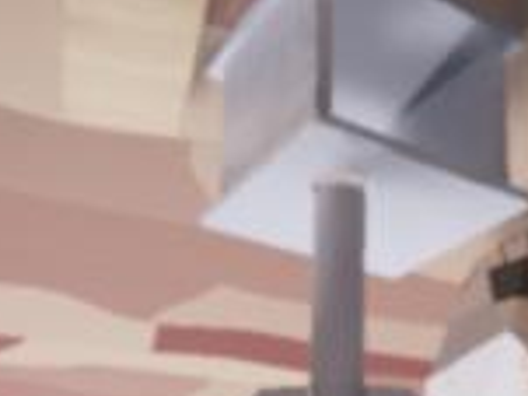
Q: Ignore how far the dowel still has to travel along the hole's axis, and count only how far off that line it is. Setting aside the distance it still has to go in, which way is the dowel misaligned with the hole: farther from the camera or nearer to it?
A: Nearer
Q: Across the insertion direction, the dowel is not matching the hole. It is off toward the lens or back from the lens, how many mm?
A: Toward the lens, 7 mm.
